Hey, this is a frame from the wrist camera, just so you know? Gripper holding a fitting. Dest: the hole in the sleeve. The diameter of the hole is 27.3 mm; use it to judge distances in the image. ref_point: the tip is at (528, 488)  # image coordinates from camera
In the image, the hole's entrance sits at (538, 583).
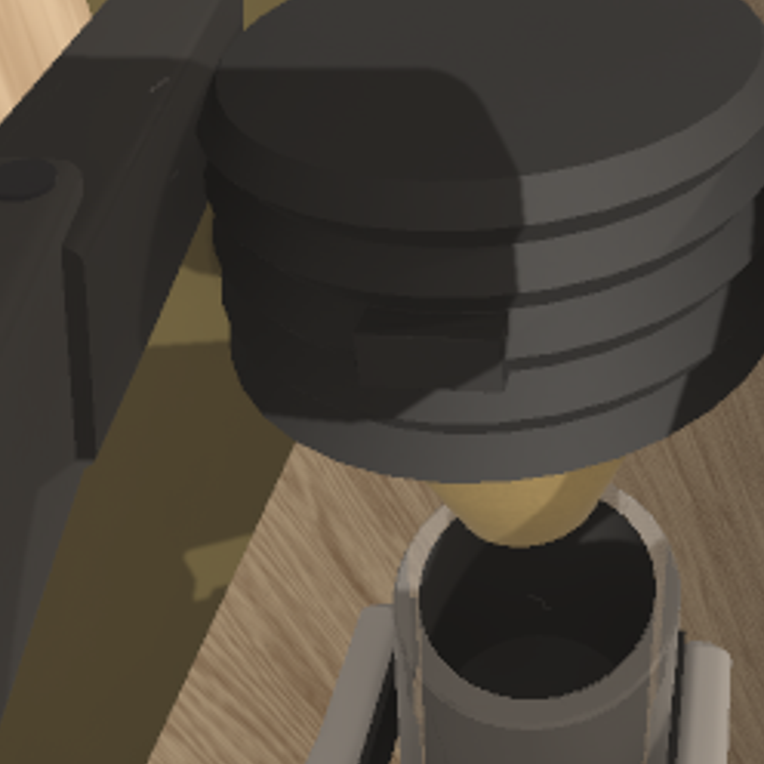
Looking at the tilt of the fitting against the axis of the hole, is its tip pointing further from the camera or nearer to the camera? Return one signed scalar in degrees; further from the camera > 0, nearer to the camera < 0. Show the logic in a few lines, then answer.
Tip at (528, 488)
50 mm back along its center line: (498, 92)
If it were straight, that would be at (531, 118)
The difference has a component of 29.9 px further from the camera
At about 5.67 px/mm, that's 29.9 / 5.67 = 5.3 mm
Its rear end leans asin(5.3 / 50) = 6° that way, so its tip points nearer to the camera
Answer: -6
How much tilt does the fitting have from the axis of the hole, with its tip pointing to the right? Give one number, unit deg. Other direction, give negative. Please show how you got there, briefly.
Tip at (528, 488)
50 mm back along its center line: (498, 92)
If it were straight, that would be at (531, 118)
The difference has a component of 34.3 px to the left
At about 10.11 px/mm, that's 34.3 / 10.11 = 3.4 mm
Its rear end leans asin(3.4 / 50) = 4° that way, so its tip points to the right
Answer: 4
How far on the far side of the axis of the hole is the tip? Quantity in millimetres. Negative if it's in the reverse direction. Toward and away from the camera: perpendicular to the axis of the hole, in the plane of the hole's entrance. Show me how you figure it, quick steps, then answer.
Tip at (528, 488), hole at (538, 583)
Gap along the axis ≈ 12.5 mm
Pushed straight in, it lands at (527, 565)
Its miss has a component of 18.7 px further from the camera
Scale that way ≈ 7.69 px/mm
Offset = 18.7 / 7.69 = 2.4 mm
Answer: 2.4
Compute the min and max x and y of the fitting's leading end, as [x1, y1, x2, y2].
[455, 436, 600, 546]
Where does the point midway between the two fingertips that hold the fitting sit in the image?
(508, 60)
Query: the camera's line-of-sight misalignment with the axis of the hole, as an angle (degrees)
37 deg
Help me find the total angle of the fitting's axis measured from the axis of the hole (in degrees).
7 deg
